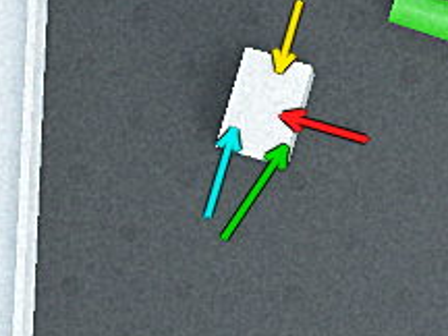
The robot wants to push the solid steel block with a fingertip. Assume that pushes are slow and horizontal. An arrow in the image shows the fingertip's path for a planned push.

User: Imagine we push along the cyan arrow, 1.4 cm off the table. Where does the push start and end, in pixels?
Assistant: From [207, 215] to [233, 130]

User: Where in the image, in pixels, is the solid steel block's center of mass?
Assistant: [267, 109]

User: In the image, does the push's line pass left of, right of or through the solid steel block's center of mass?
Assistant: Left of it

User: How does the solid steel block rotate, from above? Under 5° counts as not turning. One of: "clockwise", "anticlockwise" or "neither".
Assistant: clockwise
